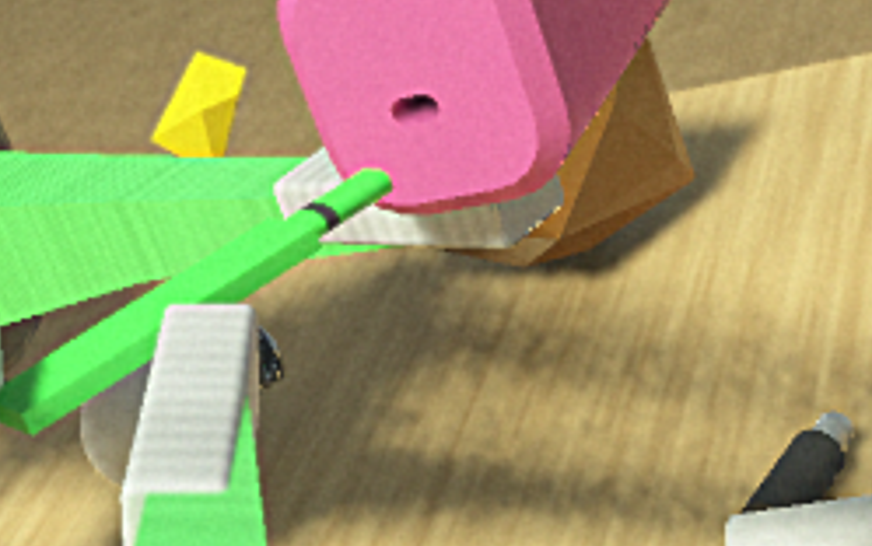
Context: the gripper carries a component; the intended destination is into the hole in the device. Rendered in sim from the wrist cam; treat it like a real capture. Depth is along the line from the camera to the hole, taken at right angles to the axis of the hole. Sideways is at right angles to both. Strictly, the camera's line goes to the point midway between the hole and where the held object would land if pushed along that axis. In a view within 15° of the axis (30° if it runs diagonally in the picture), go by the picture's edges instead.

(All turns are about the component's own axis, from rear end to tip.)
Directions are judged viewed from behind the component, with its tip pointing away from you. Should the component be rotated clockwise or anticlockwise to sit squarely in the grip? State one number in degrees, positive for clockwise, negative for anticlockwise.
28.2

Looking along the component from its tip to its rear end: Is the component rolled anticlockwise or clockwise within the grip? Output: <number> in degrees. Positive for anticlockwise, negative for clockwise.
-28.2

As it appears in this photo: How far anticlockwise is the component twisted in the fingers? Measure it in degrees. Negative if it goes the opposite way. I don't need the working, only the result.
28.2
